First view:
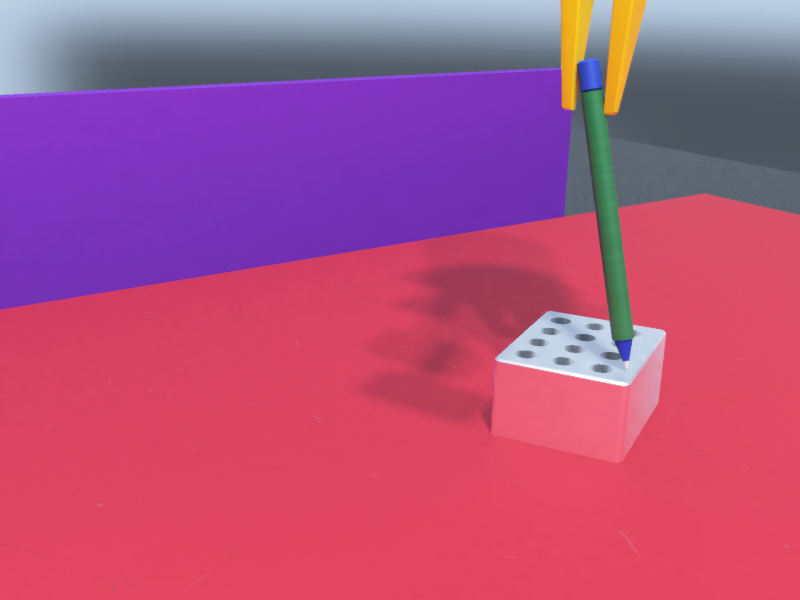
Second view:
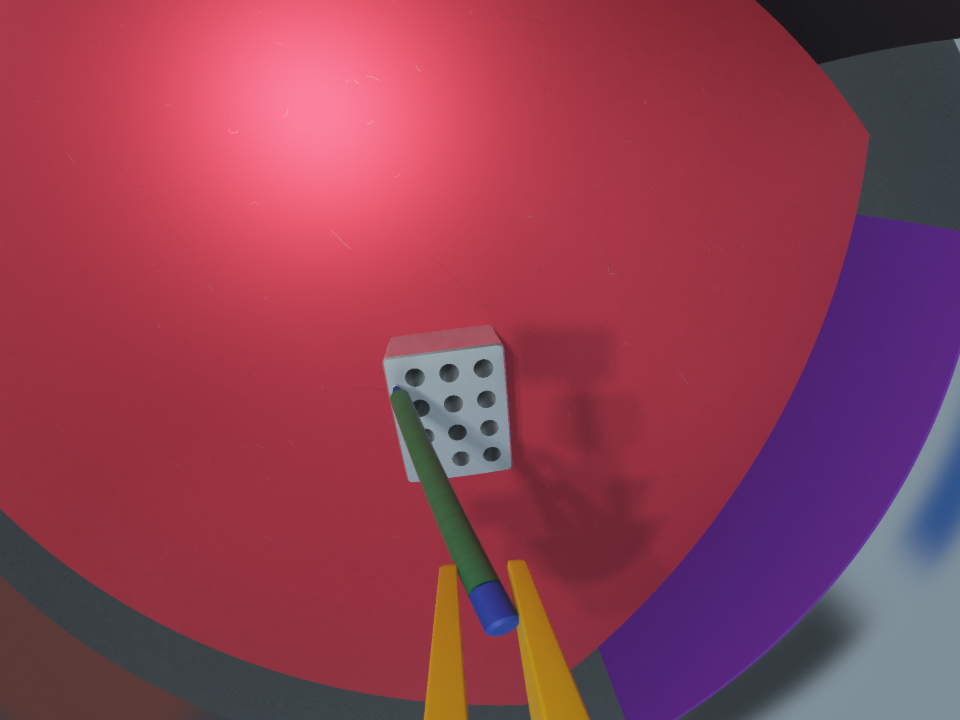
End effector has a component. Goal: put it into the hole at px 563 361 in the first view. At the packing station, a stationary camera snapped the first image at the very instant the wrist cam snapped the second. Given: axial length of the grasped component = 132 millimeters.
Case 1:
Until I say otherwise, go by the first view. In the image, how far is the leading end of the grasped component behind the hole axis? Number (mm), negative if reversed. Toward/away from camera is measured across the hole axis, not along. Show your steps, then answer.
The first view: leading end at [626, 368], hole at [563, 361]
The second view: leading end at [394, 385], hole at [449, 373]
Let g be the gap along the axis, d the offset away from the first view's camera, and s the offset to the right in the first view
s ≈ 27.5 mm
In the first view it looks -0.5 mm out along the axis: 0.93 g + 0.36 d - 0.01 s = -0.5
In the second view it looks 2.8 mm out along the axis: 0.37 g + 0.9 d + 0.23 s = 2.8
Solving: g = 1.5 mm, d = -4.5 mm
Final answer: -4.5
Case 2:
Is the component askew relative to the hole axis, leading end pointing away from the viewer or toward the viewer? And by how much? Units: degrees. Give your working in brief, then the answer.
If it were straight, the component would be seen about 69° from end-on
It's seen about 79° from end-on
Its back end leans 79 - 69 = 10° away from the viewer, so its leading end points toward the viewer
Final answer: 10° toward
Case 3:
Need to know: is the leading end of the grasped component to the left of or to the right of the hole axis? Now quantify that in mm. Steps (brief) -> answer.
Leading end at [626, 368], hole at [563, 361]
Gap along the axis ≈ 1.5 mm
Pushed straight in, it lands at [626, 371]
Its miss has a component of 64.1 px to the right
Scale that way ≈ 2.33 px/mm
Offset = 64.1 / 2.33 = 27.5 mm
Final answer: 27.5 mm right
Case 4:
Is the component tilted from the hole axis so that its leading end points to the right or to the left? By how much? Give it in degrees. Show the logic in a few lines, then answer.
Leading end at [626, 368]
50 mm back along its center line: [612, 253]
If it were straight, that would be at [638, 256]
The difference has a component of 25.6 px to the left
At about 2.43 px/mm, that's 25.6 / 2.43 = 10.5 mm
Its back end leans asin(10.5 / 50) = 12° that way, so its leading end points to the right
Final answer: 12° right
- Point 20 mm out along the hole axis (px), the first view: [566, 318]
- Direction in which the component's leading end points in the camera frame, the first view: [0.15, 0.98, 0.10]
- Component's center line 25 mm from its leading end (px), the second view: [405, 411]
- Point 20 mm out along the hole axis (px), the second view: [451, 389]
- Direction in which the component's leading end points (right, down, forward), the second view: [-0.35, -0.38, 0.86]
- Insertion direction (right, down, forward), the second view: [-0.09, -0.31, 0.95]
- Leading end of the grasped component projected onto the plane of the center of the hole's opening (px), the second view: [395, 384]
